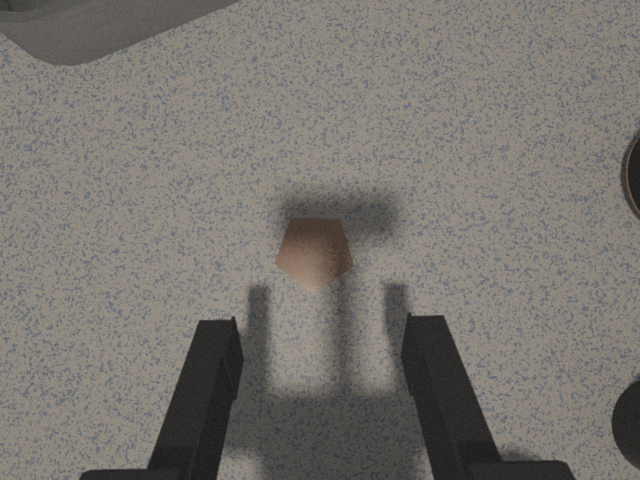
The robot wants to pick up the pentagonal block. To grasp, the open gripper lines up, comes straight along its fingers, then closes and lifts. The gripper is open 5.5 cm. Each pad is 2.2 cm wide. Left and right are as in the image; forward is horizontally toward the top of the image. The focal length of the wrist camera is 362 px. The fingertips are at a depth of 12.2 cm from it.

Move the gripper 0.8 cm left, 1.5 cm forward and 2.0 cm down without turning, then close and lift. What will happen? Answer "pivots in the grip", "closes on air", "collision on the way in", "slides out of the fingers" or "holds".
closes on air
